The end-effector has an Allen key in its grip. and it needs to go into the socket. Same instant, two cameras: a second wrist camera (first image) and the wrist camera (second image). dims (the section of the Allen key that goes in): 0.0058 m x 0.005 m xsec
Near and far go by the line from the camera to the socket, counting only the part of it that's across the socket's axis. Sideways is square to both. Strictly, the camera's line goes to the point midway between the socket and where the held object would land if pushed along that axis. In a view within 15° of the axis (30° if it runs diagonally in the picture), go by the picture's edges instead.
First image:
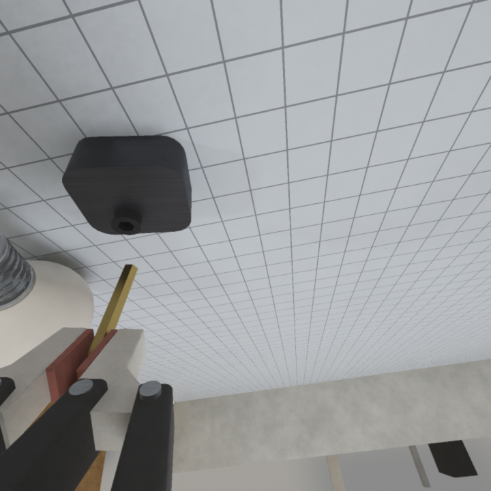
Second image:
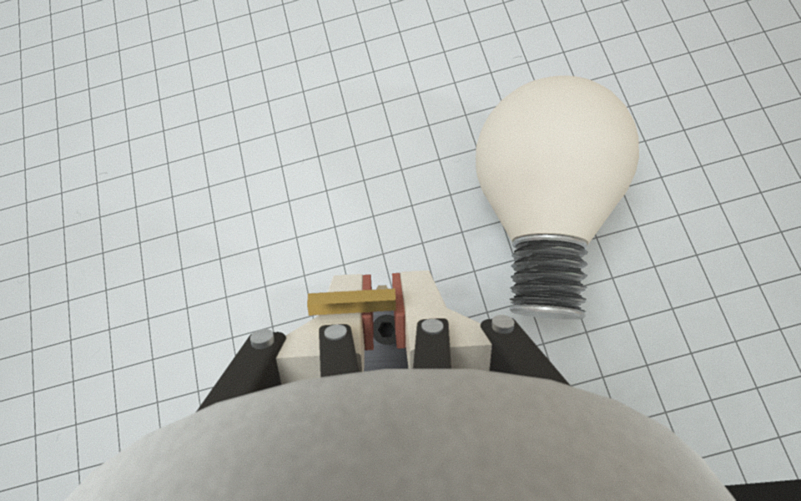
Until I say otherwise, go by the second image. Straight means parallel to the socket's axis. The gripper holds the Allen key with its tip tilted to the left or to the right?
The tip is tilted to the left.
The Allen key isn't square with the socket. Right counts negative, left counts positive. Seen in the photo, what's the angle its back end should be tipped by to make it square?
7°
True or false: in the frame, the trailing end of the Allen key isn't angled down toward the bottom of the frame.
False
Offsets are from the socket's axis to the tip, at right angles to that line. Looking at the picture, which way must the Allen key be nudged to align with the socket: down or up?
Down
